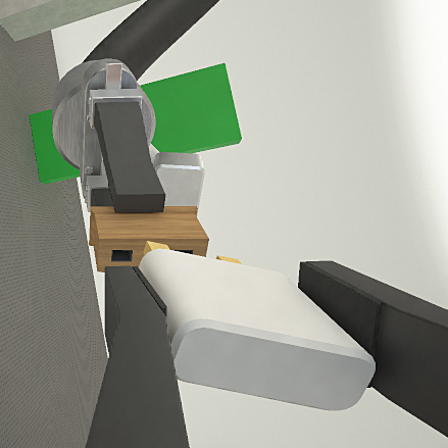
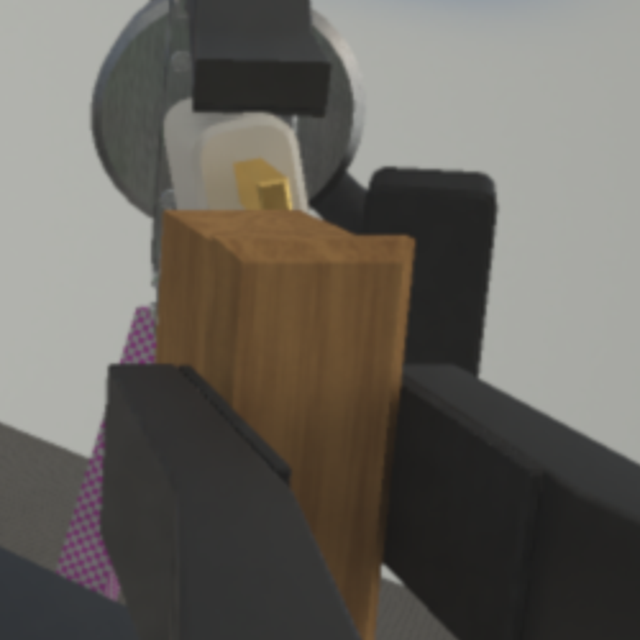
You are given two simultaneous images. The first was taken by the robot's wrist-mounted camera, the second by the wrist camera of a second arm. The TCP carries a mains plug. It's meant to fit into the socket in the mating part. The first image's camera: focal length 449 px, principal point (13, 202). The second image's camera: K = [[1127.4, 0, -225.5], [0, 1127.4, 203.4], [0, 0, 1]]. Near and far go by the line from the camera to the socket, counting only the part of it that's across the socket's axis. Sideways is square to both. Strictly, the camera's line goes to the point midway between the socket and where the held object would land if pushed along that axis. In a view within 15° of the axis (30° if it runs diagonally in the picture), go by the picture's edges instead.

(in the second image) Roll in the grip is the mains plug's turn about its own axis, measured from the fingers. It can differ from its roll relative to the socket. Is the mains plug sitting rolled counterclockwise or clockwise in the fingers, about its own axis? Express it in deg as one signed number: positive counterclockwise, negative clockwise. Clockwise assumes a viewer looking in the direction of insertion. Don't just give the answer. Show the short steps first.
Across its tip, its midline runs from (273, 282) to (304, 277)
Square in the fingers, that would run from (273, 279) to (304, 281)
So it's rolled about 13° clockwise
=> -13
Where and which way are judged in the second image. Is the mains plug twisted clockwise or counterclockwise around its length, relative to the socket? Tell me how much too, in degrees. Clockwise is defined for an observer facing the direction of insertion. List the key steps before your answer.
Across its tip, its midline runs from (273, 282) to (304, 277)
Matched to the socket, that would run from (273, 279) to (304, 281)
So it's rolled about 13° clockwise
=> clockwise, 13°
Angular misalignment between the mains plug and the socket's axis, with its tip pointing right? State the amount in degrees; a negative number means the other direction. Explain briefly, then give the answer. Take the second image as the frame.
Tip at (288, 280)
50 mm back along its center line: (223, 206)
If it were straight, that would be at (176, 209)
The difference has a component of 45.5 px right
At about 5.61 px/mm, that's 45.5 / 5.61 = 8.1 mm
Its rear end leans asin(8.1 / 50) = 9° that way, so its tip points left
=> -9
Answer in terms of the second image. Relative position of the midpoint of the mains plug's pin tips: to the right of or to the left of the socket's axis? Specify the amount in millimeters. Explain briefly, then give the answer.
Tip at (288, 280), socket at (219, 374)
Gap along the axis ≈ 24.5 mm
Pushed straight in, it lands at (375, 334)
Its miss has a component of 151.4 px right
Scale that way ≈ 8.7 px/mm
Offset = 151.4 / 8.7 = 17.4 mm
=> right, 17.4 mm
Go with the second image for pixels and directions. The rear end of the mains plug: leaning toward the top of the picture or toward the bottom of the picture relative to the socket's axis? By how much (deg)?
up, 1°
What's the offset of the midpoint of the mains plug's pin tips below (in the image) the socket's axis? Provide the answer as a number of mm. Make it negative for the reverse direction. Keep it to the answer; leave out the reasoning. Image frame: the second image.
-5.1
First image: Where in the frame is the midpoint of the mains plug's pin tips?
(189, 255)
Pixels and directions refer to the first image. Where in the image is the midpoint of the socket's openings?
(151, 256)
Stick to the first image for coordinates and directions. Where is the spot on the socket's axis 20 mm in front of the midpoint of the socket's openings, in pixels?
(163, 290)
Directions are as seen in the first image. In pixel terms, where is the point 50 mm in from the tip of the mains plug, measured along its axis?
(265, 361)
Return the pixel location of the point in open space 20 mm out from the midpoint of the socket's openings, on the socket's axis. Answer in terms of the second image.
(168, 324)
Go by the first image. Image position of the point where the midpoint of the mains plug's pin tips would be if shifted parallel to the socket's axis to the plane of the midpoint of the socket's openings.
(170, 215)
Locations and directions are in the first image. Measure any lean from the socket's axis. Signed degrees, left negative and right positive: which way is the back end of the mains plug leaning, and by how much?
+5°
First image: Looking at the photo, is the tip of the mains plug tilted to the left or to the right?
To the left.
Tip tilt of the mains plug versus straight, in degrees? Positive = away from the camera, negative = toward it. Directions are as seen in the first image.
+8°
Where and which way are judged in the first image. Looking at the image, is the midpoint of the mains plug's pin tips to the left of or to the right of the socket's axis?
right
